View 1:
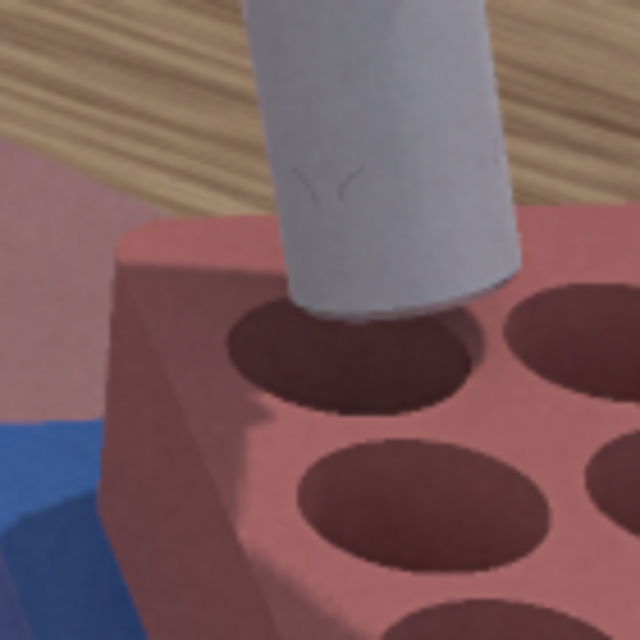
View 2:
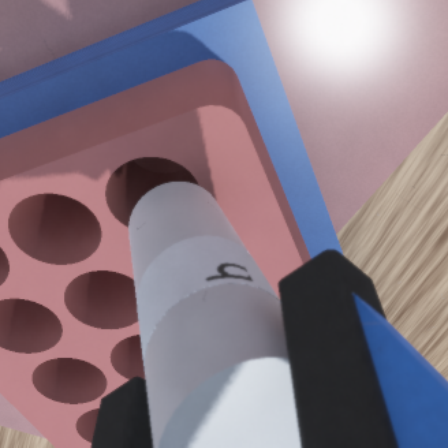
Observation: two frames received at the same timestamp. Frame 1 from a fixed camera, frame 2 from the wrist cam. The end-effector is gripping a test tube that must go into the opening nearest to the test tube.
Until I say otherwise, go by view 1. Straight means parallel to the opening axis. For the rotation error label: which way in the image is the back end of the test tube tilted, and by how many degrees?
Left, 15°
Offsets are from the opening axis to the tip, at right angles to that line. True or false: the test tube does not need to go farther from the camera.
True
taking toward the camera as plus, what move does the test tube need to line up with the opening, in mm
+4.3 mm
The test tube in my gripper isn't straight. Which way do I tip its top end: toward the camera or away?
Toward the camera.
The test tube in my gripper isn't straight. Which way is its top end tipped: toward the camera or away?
Away from the camera.
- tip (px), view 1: [407, 290]
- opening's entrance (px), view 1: [349, 353]
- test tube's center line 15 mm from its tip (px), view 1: [378, 104]
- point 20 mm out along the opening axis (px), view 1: [372, 126]
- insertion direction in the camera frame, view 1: [-0.11, 0.78, 0.61]
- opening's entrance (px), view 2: [153, 197]
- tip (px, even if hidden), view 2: [175, 224]
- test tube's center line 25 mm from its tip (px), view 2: [199, 292]
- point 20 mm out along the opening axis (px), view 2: [141, 270]
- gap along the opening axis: 3.9 mm
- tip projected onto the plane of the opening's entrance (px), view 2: [176, 211]
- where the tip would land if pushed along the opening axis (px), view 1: [403, 333]
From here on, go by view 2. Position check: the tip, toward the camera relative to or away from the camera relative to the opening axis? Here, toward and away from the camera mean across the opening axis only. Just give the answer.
away
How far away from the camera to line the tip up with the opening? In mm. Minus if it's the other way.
-3.1
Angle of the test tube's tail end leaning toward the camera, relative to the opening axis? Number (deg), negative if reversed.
18
